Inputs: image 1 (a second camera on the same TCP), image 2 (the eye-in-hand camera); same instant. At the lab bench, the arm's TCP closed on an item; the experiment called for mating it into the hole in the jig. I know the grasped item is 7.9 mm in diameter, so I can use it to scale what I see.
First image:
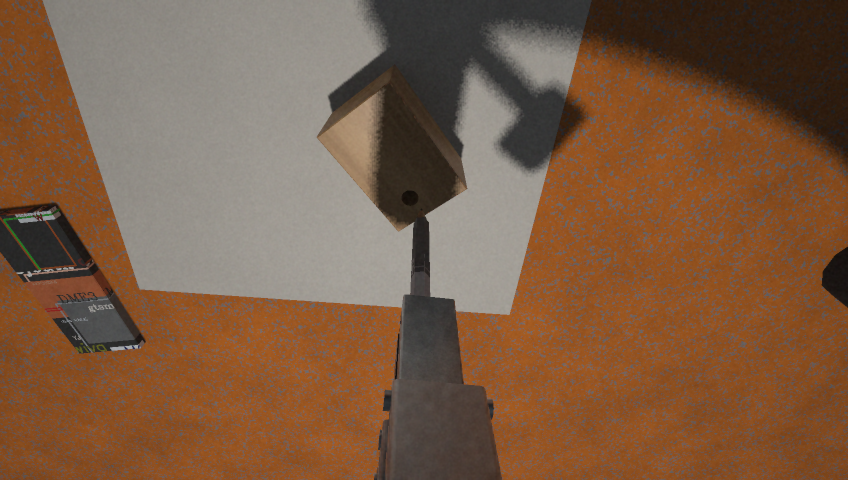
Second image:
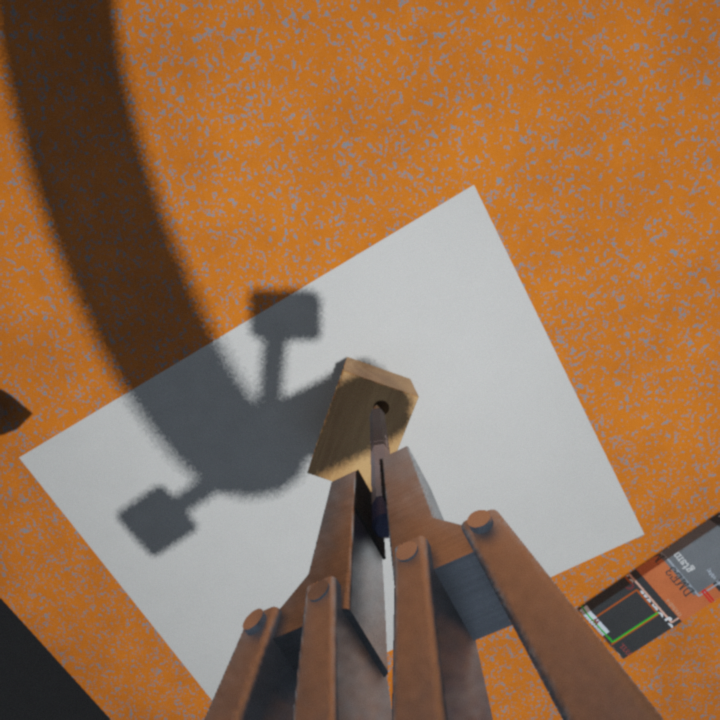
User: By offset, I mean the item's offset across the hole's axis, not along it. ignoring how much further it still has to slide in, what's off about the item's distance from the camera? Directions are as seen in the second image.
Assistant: it's too close
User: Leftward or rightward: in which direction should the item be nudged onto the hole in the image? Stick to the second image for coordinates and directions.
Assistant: Rightward
